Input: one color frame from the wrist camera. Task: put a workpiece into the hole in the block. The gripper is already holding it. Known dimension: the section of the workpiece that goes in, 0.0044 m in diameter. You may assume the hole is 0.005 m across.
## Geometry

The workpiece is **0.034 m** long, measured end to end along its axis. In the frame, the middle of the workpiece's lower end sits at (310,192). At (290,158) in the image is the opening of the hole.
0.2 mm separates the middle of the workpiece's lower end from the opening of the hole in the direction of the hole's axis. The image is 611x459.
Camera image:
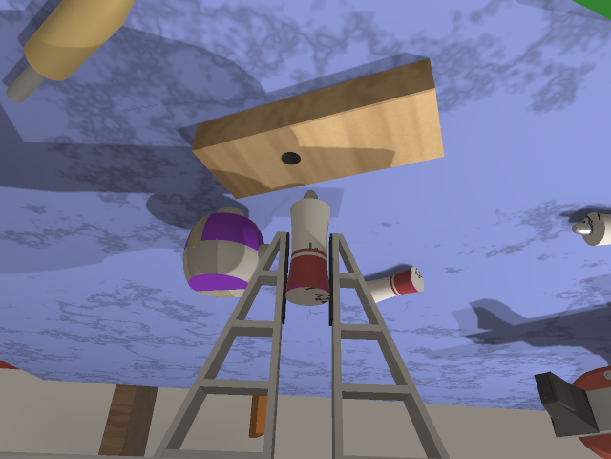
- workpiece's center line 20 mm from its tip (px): (309,250)
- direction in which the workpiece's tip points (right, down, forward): [0.03, -0.84, 0.55]
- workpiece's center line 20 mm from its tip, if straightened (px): (309,252)
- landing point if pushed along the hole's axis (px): (310,192)

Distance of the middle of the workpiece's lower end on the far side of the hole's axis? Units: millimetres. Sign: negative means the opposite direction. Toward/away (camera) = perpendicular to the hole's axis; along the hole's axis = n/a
15.2

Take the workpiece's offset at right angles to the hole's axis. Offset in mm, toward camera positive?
-15.2 mm

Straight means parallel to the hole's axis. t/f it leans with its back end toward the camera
true

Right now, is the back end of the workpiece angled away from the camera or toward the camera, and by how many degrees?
Toward the camera, 3 degrees
